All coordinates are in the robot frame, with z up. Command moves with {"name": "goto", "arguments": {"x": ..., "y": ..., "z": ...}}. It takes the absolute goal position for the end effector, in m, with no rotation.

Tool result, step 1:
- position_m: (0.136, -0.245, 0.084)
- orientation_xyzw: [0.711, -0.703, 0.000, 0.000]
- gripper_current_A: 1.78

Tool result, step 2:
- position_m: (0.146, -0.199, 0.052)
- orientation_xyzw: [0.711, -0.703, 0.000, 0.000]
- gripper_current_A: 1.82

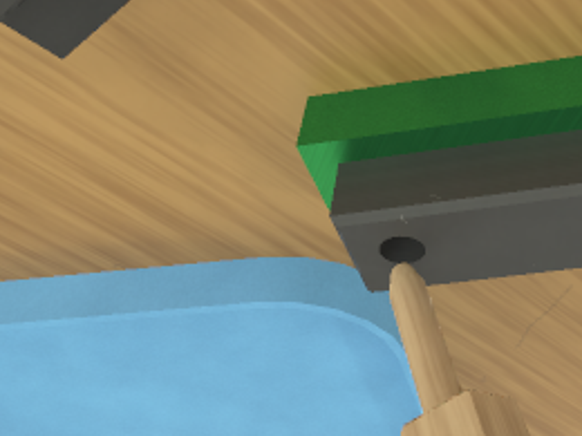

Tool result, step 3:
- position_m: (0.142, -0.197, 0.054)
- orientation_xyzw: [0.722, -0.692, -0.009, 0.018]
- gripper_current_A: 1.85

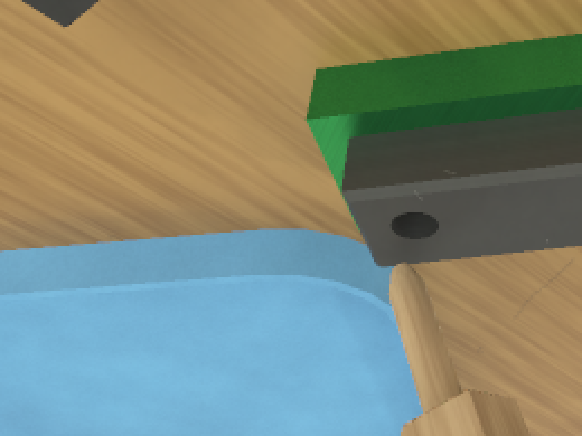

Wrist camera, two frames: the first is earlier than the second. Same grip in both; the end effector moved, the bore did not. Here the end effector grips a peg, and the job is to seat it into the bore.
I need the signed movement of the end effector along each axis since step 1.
(0.006, 0.048, -0.030)
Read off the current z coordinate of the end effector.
0.054 m
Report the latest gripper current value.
1.85 A
